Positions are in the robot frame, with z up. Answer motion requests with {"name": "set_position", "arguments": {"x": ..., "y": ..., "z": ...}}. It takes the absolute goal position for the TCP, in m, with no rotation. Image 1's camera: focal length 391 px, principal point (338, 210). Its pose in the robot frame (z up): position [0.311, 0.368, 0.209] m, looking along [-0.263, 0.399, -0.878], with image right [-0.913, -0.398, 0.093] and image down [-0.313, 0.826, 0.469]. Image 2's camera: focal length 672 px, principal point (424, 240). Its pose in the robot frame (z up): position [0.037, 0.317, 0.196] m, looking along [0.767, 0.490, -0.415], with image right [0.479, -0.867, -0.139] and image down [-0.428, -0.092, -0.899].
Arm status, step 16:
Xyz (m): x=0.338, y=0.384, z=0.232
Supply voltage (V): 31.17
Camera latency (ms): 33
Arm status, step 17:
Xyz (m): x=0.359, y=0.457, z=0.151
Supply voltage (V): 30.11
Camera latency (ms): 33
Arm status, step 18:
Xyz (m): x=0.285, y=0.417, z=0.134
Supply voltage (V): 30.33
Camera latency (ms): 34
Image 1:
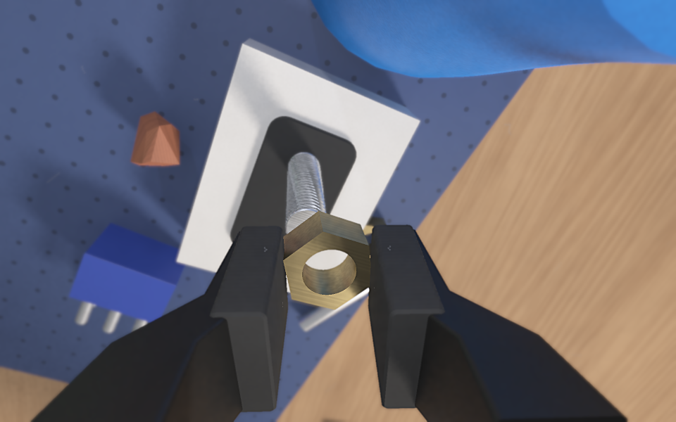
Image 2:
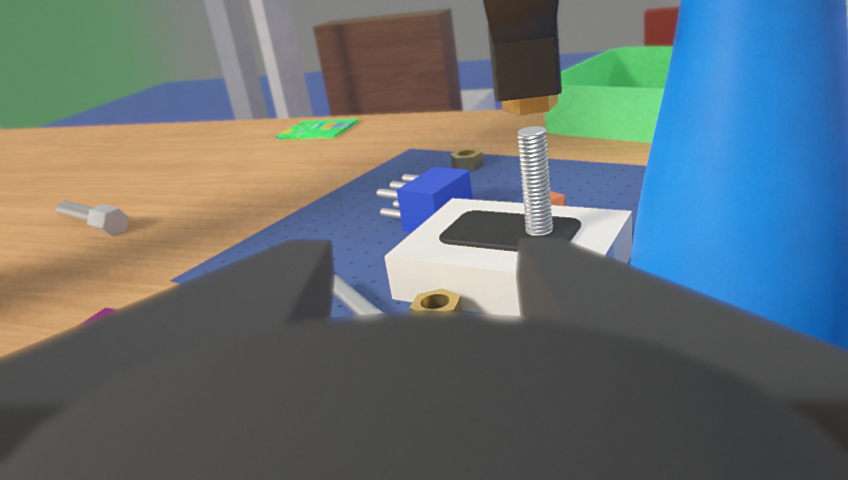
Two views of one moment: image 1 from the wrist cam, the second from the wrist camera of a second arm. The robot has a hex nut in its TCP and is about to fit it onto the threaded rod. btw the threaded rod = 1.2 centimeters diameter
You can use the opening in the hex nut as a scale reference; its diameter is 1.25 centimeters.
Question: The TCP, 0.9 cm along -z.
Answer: {"name": "set_position", "arguments": {"x": 0.285, "y": 0.417, "z": 0.125}}
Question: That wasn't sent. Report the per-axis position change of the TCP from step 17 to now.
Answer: x=-0.074, y=-0.040, z=-0.017
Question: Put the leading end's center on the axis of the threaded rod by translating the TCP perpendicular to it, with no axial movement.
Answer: {"name": "set_position", "arguments": {"x": 0.289, "y": 0.419, "z": 0.134}}
